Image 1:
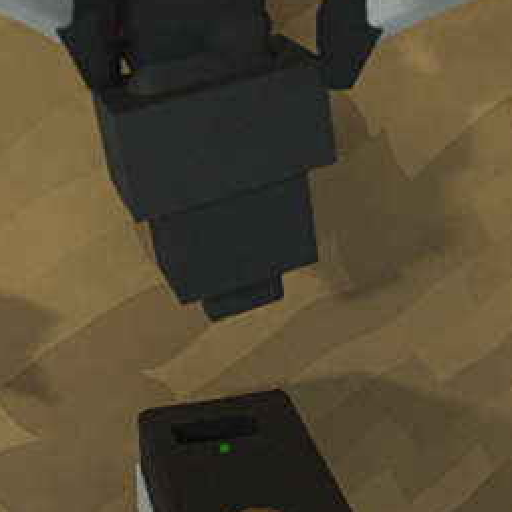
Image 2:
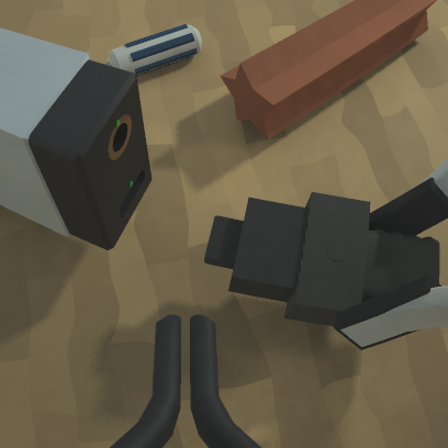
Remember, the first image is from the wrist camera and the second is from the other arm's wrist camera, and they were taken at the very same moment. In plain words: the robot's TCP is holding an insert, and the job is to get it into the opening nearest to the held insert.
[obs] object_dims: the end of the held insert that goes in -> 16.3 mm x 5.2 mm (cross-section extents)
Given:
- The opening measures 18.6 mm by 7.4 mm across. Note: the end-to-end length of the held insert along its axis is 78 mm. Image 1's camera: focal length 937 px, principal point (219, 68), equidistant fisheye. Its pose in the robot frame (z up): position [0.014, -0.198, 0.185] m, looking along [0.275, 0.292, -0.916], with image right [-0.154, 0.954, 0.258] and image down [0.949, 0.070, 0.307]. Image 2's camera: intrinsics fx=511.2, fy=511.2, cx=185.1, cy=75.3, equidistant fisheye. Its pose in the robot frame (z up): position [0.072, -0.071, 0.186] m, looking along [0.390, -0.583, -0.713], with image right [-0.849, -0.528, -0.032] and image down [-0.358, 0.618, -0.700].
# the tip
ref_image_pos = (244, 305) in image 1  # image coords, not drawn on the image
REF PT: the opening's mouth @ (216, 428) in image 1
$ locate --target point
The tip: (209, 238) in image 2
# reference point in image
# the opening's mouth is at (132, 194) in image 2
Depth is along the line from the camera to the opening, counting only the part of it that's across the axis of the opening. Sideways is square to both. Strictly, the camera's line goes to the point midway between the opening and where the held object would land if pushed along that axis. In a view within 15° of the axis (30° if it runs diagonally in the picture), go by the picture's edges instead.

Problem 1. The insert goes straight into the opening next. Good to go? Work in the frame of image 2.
Not yet. Swing the insert's rear end 7° toward the bottom of the picture and 6° to the near side, pivoting on its tip. Roll it 4° clockwise, as seen from its rear end. Shift the insert 5.3 mm toward the top of the picture and 2.1 mm to the far side. Then slide it straight in.
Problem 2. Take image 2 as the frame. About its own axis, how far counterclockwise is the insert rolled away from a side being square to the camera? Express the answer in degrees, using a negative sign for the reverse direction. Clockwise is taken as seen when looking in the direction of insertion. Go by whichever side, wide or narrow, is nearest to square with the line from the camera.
-21
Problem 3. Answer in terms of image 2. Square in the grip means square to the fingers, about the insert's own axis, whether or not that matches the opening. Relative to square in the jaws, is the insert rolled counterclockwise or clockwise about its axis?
counterclockwise
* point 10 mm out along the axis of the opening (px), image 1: (216, 393)
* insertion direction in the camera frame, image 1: [-0.01, 0.95, 0.32]
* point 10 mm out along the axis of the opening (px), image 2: (158, 203)
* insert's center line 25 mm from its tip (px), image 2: (284, 253)
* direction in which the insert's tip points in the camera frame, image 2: [-0.97, -0.18, 0.16]
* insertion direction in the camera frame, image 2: [-0.92, -0.26, 0.30]
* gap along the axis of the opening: 31.0 mm
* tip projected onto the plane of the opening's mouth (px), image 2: (125, 207)
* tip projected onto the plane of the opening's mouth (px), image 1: (241, 423)
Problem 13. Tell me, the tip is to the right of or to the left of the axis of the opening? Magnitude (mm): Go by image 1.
5.3 mm right
